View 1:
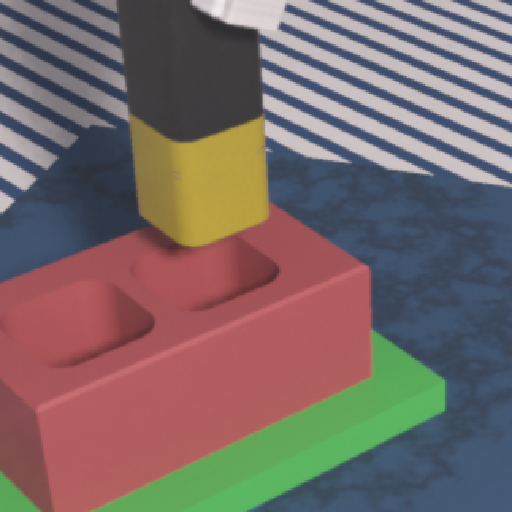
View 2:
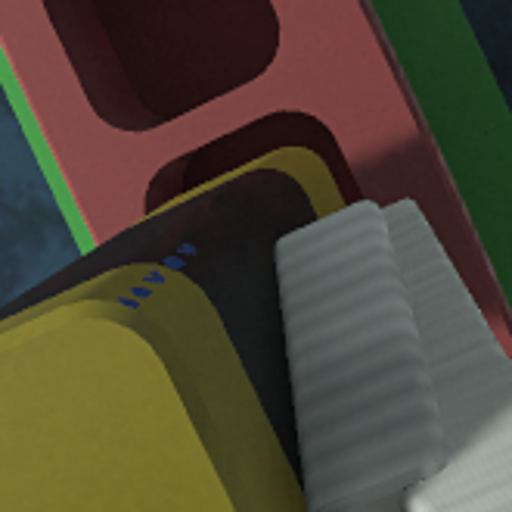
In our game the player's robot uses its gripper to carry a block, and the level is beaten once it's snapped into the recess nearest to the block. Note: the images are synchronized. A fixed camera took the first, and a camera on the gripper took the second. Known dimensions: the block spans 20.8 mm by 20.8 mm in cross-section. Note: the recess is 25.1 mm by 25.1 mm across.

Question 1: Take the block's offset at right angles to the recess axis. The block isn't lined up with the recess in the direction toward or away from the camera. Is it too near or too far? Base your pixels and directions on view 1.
Too far

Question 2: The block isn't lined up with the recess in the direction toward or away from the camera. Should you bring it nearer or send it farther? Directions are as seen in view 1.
Nearer

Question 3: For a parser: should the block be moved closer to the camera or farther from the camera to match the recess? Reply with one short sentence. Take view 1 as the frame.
It should be moved closer to the camera.

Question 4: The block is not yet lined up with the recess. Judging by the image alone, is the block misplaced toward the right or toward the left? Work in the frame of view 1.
Toward the right

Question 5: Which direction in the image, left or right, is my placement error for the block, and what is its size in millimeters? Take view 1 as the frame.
Right, 0.9 mm

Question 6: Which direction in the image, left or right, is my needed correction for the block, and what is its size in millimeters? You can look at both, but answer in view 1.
Left, 0.9 mm
